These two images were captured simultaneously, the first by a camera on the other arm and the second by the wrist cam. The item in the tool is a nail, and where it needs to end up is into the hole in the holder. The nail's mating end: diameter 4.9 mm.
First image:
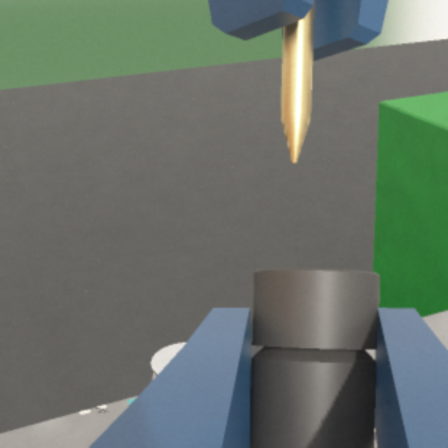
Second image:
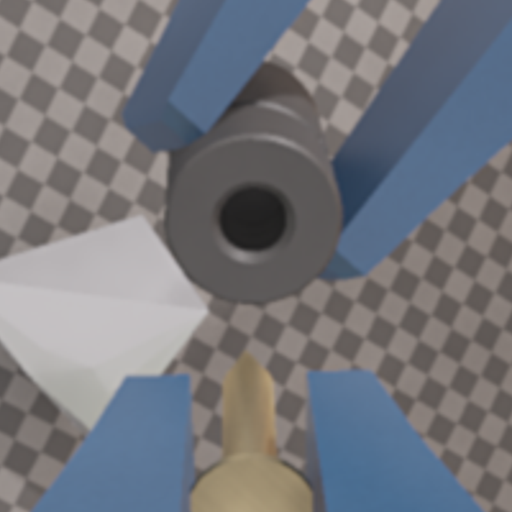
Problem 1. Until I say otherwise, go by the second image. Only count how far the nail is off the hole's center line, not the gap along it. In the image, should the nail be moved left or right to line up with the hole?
Right
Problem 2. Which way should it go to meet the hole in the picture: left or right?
Right
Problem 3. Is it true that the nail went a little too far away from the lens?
Yes
